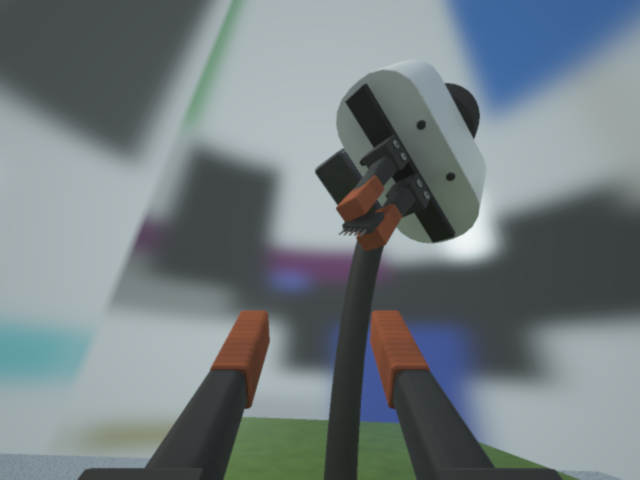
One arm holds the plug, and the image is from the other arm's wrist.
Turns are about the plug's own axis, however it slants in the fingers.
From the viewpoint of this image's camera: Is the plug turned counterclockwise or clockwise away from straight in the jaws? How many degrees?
clockwise, 23°
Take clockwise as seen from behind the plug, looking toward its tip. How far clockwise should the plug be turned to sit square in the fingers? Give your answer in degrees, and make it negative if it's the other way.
23
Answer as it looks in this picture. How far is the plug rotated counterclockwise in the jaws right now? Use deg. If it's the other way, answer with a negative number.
-23
